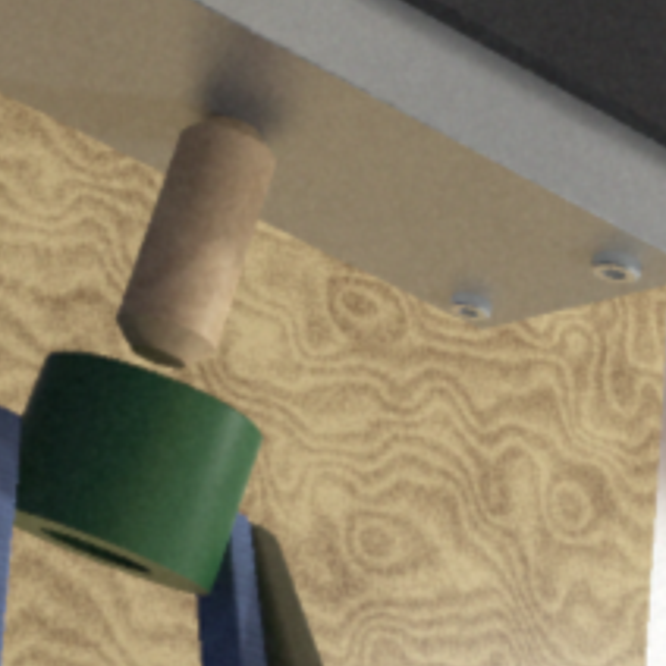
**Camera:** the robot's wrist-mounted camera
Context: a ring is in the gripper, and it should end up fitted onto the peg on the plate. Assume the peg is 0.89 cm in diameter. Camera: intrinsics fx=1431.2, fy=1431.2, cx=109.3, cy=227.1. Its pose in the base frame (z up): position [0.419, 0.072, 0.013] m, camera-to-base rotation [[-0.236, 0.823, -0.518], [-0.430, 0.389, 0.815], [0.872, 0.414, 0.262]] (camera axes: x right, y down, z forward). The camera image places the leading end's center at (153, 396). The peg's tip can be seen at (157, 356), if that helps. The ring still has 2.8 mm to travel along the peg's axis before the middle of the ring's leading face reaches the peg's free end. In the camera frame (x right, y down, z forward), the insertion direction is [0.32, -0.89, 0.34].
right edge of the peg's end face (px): (185, 366)
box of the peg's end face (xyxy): [130, 344, 185, 368]
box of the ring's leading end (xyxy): [45, 348, 263, 442]
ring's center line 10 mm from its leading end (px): (112, 507)
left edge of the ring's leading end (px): (45, 355)
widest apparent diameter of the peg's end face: 58 px
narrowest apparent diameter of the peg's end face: 16 px
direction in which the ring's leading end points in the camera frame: [0.35, -0.89, 0.30]
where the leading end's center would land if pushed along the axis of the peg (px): (163, 366)
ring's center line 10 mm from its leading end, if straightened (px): (116, 508)

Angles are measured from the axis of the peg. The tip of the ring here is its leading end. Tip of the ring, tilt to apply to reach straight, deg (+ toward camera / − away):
-2°

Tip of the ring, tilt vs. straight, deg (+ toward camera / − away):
2°

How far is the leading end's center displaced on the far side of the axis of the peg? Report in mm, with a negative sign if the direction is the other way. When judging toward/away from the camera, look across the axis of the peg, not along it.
2.3

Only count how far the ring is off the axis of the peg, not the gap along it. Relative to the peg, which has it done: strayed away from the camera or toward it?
away

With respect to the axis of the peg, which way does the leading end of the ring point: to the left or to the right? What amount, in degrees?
2° right

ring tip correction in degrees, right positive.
-2

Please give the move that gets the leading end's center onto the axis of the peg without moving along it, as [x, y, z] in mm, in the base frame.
[0.4, -1.8, -1.5]

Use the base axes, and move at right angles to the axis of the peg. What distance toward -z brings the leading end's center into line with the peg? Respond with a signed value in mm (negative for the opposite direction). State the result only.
1.5

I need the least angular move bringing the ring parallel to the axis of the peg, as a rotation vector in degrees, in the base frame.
[0, -1, -3]

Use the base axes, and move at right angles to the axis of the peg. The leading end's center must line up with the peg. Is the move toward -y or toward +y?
-y

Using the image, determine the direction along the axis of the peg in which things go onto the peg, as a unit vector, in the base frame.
[-0.98, -0.21, 0.00]
